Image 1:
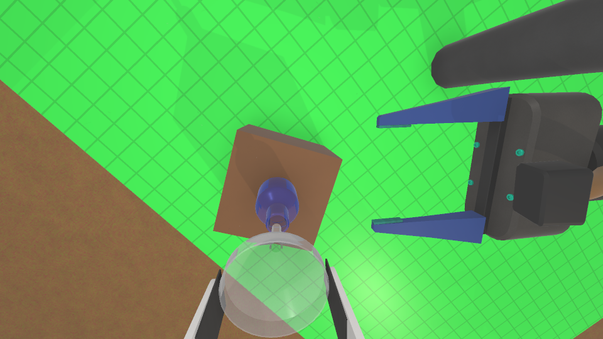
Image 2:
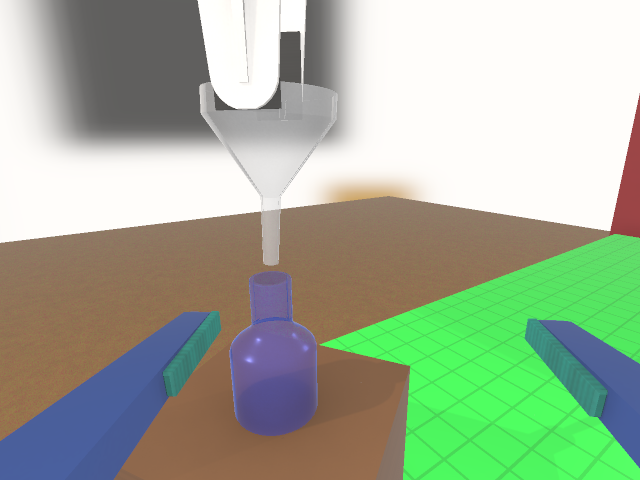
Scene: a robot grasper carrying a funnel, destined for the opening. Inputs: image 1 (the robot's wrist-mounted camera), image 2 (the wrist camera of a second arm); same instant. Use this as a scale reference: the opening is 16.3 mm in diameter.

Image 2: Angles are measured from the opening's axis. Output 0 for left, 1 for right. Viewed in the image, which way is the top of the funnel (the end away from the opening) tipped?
1
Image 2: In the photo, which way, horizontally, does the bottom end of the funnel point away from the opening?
Left
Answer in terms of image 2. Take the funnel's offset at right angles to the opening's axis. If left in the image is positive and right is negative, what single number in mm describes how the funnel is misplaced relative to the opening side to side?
-0.8 mm
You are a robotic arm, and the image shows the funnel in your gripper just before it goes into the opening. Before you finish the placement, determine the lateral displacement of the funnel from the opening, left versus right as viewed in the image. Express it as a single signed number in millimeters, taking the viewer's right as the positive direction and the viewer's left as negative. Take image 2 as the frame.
+0.8 mm
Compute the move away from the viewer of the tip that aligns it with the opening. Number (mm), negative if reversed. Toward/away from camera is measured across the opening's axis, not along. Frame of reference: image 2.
-0.7
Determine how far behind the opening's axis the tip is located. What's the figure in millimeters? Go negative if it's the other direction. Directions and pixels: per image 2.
+0.7
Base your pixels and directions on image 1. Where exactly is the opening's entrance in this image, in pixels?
(277, 224)
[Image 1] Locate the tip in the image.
(276, 227)
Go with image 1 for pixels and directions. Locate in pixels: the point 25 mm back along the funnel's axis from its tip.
(276, 242)
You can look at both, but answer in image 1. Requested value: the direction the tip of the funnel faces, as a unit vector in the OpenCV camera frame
[-0.10, -0.20, 0.98]
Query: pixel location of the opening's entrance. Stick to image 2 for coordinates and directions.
(270, 278)
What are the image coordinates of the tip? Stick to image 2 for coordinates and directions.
(270, 262)
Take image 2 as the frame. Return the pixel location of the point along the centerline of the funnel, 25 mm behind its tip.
(270, 210)
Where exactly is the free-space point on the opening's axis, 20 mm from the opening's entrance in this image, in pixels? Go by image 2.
(268, 237)
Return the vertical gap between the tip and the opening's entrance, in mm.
7.3
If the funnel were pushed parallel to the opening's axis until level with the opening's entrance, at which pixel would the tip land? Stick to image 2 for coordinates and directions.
(271, 277)
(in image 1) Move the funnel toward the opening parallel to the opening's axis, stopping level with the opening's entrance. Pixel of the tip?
(276, 223)
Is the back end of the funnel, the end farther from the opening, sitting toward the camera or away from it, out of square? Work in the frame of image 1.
Toward the camera
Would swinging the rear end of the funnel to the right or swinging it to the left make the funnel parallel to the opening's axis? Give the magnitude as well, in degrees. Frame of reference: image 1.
0°
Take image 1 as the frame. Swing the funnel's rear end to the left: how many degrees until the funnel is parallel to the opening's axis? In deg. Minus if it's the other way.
0
